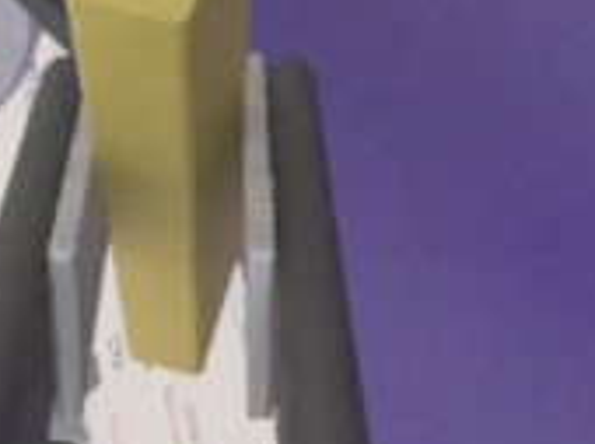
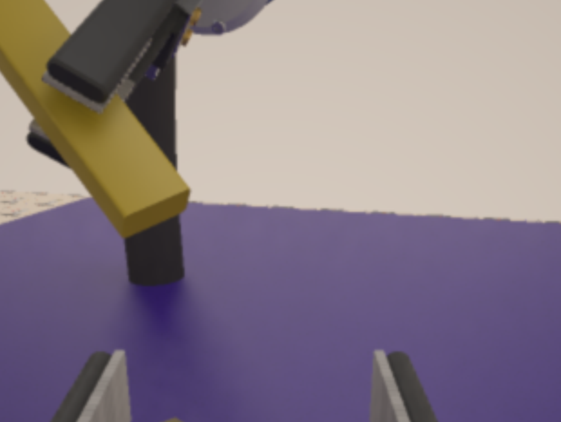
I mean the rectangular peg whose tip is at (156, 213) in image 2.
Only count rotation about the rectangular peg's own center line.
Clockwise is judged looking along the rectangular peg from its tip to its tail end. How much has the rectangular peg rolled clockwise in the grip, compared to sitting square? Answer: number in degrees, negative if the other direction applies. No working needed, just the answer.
-16
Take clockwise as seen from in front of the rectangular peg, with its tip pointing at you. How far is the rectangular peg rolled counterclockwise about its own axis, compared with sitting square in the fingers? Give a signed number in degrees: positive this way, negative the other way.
16
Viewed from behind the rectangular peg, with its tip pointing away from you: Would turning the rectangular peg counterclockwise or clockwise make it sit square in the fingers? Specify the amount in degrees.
counterclockwise, 16°
